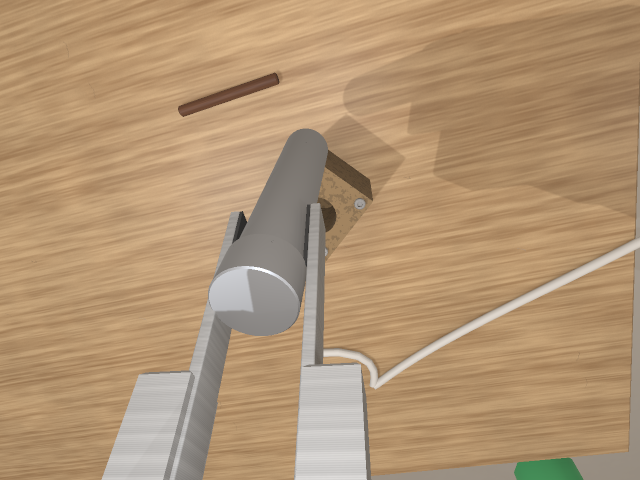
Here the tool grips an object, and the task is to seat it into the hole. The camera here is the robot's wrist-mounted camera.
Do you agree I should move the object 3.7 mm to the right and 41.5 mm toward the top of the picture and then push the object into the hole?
No. That move goes the wrong way. Tilt the object's back end 12° toward the top of the picture, pivoting on its tip. Shift the object 3.7 mm to the right and 41.5 mm toward the bottom of the picture. Then slide it straight in.
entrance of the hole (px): (316, 216)
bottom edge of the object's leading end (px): (307, 169)
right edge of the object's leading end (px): (327, 150)
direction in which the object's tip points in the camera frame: [0.10, -0.55, 0.83]
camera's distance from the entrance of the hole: 23.1 cm
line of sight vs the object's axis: 22°
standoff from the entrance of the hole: 16.7 mm
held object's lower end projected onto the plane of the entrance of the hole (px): (310, 144)
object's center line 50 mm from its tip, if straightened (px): (291, 169)
